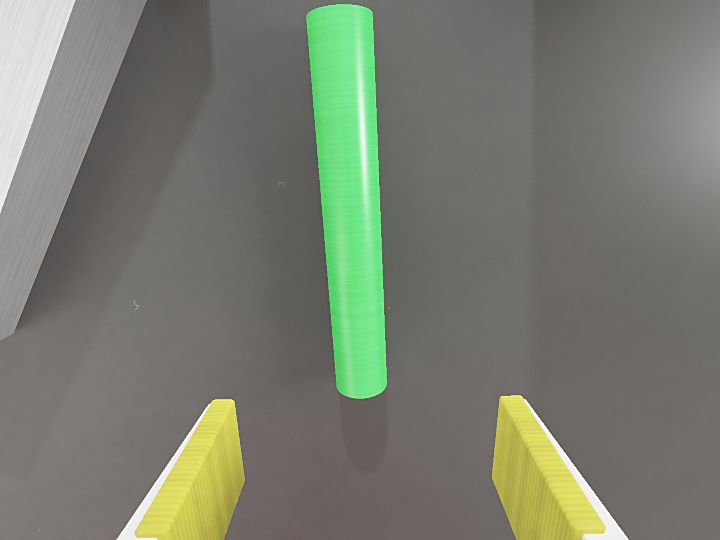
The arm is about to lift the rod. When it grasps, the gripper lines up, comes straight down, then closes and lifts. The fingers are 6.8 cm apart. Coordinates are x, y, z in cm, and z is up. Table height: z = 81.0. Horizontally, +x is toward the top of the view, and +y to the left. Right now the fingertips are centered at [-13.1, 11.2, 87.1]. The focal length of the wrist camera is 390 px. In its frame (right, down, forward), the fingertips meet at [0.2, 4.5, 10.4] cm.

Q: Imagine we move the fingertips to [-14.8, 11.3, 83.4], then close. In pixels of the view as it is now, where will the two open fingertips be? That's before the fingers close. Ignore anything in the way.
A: [271, 407] and [455, 405]

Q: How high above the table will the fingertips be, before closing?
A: 2.4 cm

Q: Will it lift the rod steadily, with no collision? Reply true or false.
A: false

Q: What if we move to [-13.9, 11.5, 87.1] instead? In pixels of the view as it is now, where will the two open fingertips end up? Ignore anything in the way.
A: [233, 464] and [482, 461]

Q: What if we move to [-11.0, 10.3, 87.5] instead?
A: [263, 382] and [544, 378]

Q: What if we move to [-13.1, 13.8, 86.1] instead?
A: [163, 416] and [395, 413]
